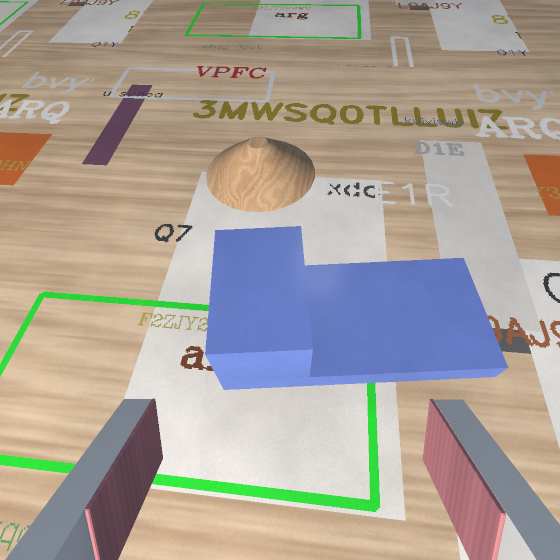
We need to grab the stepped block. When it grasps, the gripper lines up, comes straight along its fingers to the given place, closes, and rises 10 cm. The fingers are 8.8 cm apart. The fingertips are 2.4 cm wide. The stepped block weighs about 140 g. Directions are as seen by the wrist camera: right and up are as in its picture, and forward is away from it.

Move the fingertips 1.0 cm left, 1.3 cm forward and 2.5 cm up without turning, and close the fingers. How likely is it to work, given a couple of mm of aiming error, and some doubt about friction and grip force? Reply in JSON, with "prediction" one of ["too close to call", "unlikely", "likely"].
{"prediction": "likely"}

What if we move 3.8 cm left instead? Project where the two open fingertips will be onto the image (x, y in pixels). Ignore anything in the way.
[47, 429] and [311, 429]

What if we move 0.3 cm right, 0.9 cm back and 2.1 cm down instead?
[158, 510] and [446, 512]
